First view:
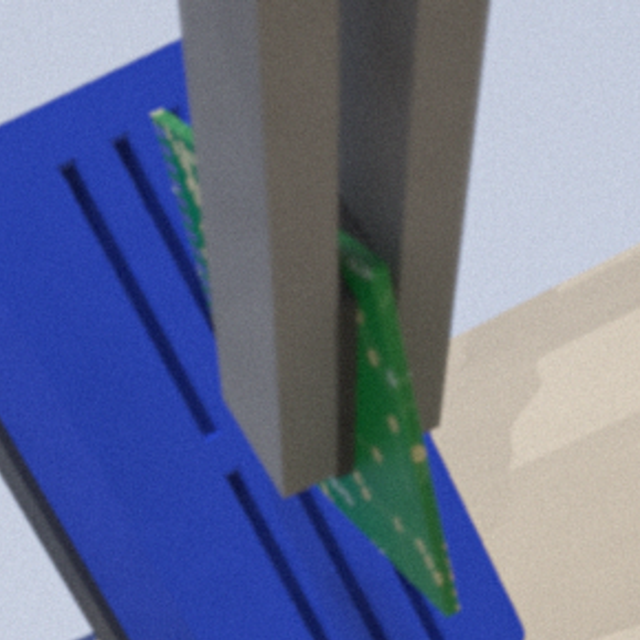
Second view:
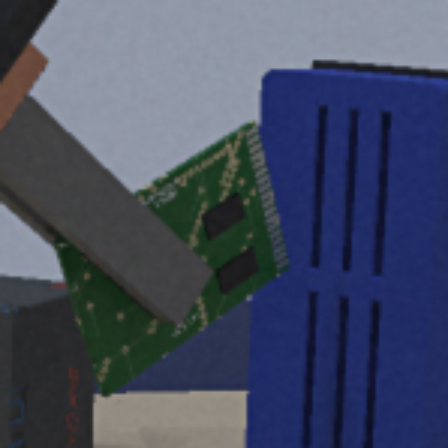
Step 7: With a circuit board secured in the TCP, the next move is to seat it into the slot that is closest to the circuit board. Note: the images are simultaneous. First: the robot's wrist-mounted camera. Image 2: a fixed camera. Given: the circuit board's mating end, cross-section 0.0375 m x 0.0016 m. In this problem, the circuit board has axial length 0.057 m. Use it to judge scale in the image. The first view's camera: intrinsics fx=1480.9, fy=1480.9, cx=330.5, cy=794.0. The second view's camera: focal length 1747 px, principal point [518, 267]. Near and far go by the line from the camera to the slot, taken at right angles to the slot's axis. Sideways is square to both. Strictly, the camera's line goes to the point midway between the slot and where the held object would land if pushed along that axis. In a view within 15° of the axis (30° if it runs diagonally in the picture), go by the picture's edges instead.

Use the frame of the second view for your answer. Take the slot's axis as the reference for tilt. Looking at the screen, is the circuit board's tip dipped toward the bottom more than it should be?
No

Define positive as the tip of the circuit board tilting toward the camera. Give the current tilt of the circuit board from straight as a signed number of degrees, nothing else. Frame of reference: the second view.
21

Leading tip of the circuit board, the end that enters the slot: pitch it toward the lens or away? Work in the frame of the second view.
Away

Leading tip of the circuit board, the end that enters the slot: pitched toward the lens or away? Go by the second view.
Toward the lens

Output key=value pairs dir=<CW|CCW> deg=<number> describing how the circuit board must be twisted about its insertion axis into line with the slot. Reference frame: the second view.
dir=CCW deg=2

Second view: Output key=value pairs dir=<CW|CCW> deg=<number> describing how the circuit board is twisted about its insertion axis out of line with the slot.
dir=CW deg=2
